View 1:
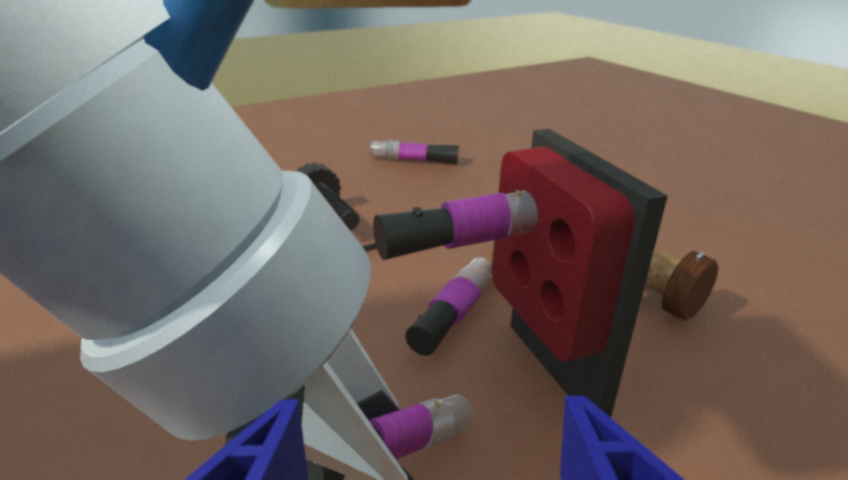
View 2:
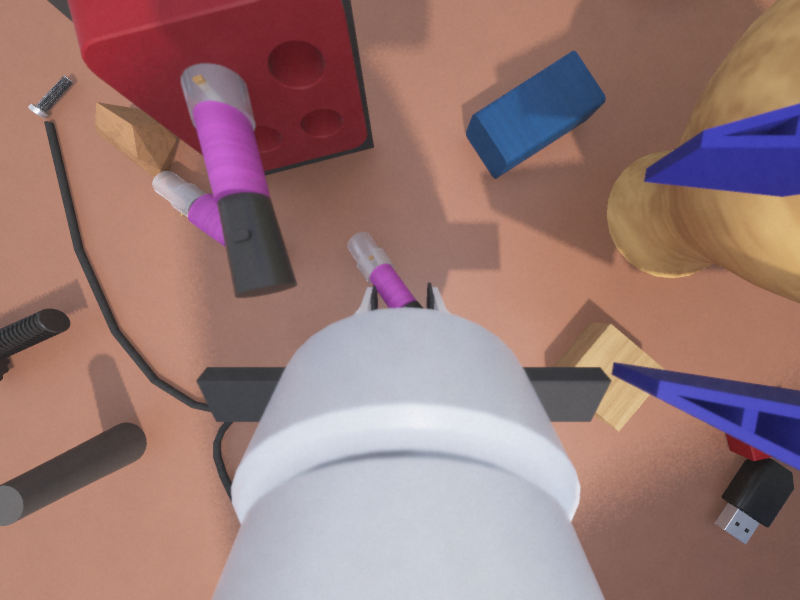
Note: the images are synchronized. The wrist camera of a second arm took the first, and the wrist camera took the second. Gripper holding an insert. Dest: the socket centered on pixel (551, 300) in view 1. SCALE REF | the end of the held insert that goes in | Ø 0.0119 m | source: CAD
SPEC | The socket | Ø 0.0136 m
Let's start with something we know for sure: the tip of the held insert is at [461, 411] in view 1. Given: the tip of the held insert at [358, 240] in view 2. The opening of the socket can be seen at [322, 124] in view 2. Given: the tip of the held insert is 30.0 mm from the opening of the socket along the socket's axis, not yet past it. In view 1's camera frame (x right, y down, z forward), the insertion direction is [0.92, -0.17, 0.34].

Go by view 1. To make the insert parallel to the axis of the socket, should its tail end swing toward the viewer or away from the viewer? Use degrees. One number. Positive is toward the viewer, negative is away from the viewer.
-27.6

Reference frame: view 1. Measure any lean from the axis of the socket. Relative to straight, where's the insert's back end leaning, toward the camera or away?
It's leaning toward the camera.

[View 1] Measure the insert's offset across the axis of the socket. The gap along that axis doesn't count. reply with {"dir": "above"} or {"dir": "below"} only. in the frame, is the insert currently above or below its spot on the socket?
{"dir": "below"}

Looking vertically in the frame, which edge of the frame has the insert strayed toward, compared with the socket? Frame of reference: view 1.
The bottom edge

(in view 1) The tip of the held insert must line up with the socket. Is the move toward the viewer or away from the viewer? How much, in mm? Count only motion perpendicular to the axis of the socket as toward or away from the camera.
toward, 30.8 mm

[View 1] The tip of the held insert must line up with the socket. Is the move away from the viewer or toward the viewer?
toward

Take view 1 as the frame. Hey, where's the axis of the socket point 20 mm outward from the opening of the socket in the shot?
[498, 313]

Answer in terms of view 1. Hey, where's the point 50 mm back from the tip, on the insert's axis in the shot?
[348, 453]

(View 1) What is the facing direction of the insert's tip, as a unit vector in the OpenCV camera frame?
[0.69, -0.02, 0.73]

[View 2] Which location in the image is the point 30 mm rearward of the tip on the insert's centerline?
[392, 289]

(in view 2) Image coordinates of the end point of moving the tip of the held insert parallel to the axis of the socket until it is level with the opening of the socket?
[342, 179]

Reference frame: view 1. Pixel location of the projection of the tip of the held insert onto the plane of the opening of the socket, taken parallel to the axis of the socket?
[534, 389]

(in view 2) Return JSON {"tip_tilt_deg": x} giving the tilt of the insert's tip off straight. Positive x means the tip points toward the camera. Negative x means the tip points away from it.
{"tip_tilt_deg": -21.9}

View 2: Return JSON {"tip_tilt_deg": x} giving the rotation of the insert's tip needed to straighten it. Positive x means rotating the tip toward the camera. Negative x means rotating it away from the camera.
{"tip_tilt_deg": 21.9}

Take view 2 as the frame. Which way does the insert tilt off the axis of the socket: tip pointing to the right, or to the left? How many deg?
left, 17.3°
